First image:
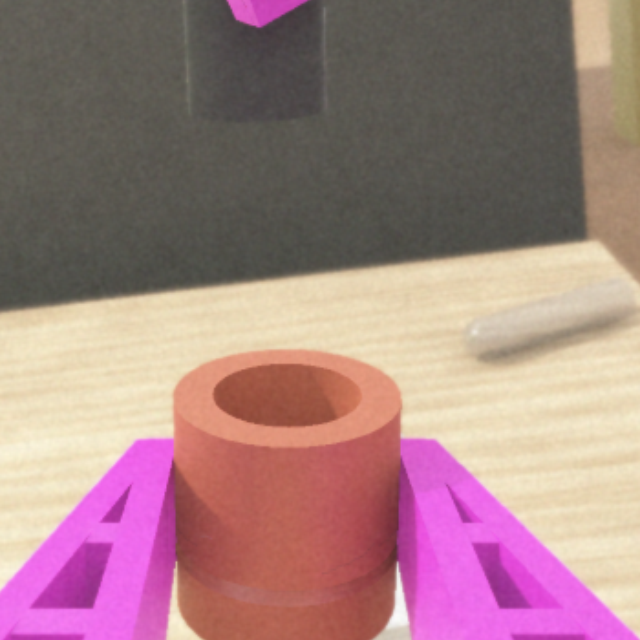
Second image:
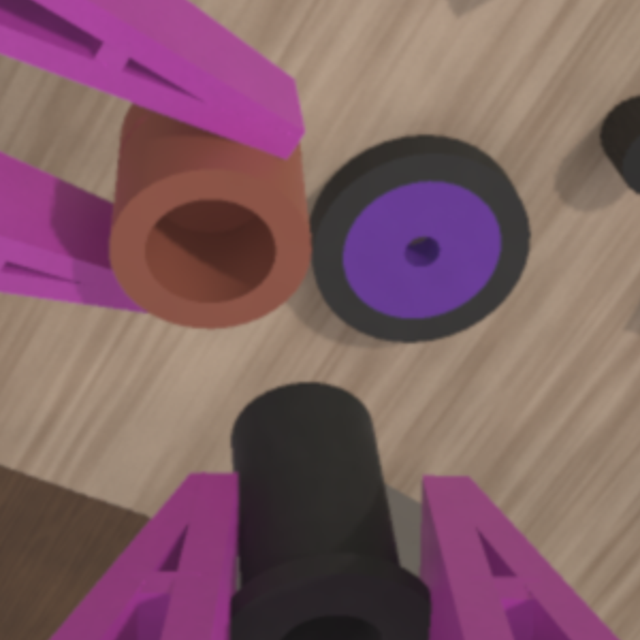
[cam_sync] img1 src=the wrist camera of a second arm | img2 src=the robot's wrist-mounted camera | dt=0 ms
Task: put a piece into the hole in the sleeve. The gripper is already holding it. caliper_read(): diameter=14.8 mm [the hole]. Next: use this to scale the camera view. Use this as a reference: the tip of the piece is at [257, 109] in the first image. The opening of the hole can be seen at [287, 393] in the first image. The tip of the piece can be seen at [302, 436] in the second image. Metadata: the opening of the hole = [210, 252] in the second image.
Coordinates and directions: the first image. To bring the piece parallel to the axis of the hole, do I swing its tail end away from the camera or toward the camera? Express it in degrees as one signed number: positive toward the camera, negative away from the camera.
1
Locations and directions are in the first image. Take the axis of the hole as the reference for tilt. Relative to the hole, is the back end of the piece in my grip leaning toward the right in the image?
No
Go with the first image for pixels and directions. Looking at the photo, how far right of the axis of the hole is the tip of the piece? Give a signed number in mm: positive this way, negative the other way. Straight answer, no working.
-3
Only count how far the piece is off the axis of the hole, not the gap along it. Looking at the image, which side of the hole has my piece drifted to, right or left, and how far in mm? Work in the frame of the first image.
Left, 3 mm
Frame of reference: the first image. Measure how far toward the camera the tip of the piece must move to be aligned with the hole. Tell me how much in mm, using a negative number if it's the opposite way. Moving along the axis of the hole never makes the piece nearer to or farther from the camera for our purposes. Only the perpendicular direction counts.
8
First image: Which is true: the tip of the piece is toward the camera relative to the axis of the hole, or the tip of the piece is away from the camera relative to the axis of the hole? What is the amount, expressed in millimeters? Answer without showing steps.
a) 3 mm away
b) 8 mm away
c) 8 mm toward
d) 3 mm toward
b
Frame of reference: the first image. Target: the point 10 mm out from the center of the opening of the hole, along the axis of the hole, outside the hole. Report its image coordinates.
[287, 298]
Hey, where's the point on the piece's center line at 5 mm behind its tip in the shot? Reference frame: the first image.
[256, 59]
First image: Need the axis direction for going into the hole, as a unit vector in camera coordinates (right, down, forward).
[0.00, 0.97, 0.24]
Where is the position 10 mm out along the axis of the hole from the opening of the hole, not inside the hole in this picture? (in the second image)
[210, 310]
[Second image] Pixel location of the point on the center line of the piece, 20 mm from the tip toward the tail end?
[324, 604]
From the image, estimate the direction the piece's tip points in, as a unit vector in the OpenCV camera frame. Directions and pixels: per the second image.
[-0.08, -0.52, 0.85]
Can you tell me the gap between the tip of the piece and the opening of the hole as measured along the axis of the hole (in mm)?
27 mm
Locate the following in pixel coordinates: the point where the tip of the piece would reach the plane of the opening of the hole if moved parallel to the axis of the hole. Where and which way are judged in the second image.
[288, 262]
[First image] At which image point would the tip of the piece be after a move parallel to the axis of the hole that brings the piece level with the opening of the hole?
[258, 359]
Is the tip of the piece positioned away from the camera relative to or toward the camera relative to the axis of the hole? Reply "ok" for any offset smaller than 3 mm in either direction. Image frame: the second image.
ok
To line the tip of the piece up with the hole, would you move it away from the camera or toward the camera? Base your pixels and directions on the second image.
Toward
